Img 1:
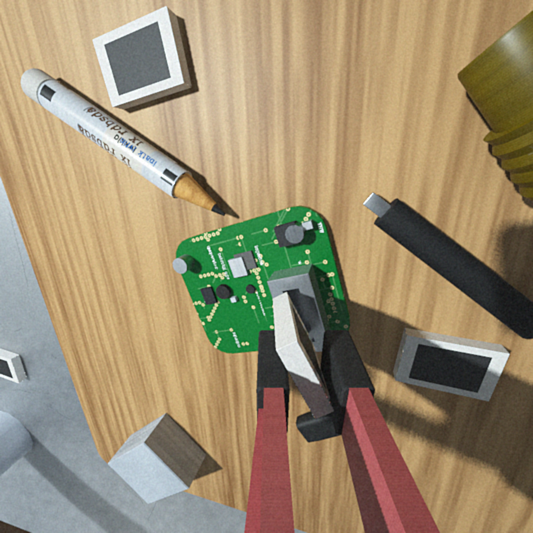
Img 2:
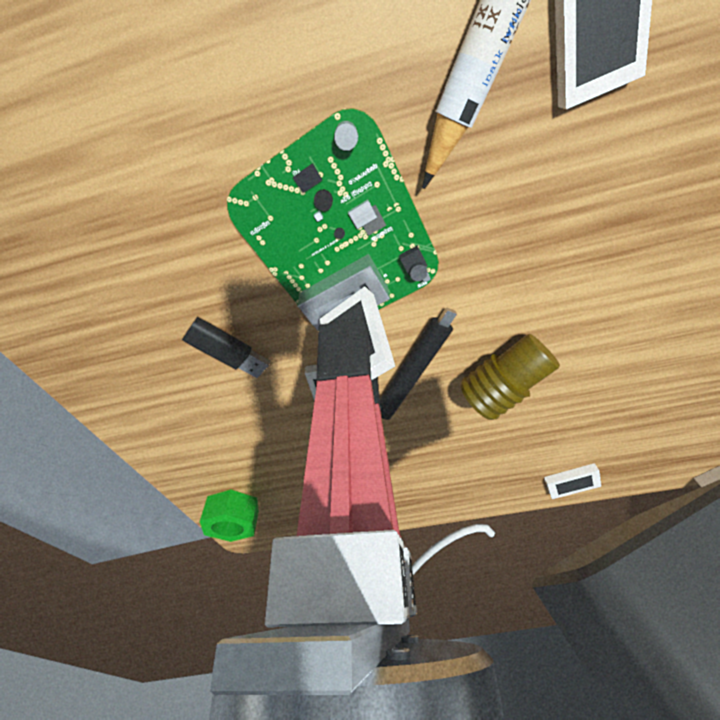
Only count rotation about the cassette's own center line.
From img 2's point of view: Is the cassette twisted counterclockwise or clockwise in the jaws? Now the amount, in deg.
27° counterclockwise
